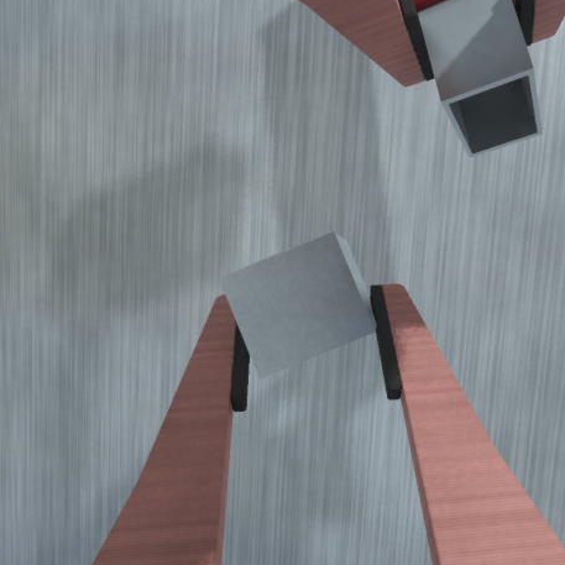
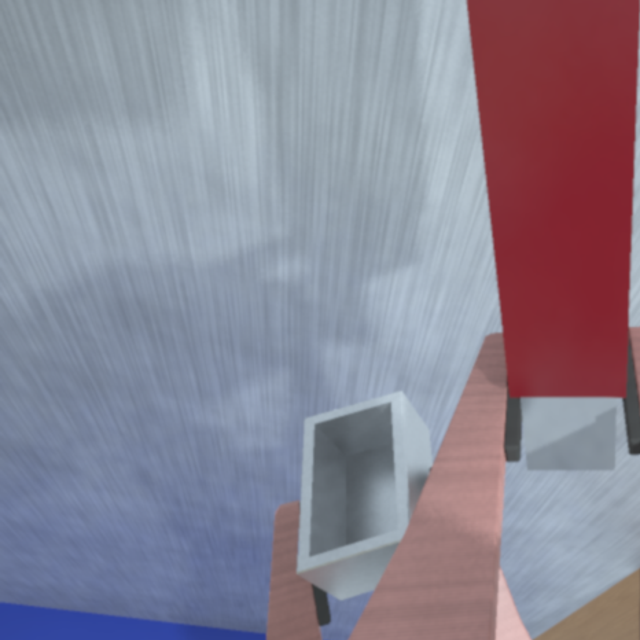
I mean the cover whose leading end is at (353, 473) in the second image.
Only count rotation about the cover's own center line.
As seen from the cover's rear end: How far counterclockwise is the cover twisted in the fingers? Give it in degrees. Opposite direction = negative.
8

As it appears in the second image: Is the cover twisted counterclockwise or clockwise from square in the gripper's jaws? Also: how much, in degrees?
Clockwise, 8 degrees

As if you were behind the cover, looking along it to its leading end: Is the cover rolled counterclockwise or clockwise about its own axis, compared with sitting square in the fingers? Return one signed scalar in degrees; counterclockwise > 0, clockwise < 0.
8

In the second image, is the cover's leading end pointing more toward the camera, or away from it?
Toward
